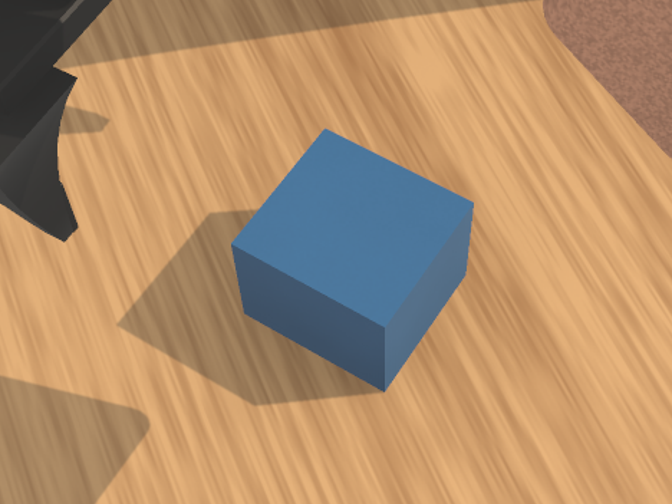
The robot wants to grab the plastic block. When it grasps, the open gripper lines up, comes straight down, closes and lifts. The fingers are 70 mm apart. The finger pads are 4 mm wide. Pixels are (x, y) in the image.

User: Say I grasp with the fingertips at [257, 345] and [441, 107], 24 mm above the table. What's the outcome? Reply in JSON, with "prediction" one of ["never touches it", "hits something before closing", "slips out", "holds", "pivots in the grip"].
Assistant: {"prediction": "holds"}
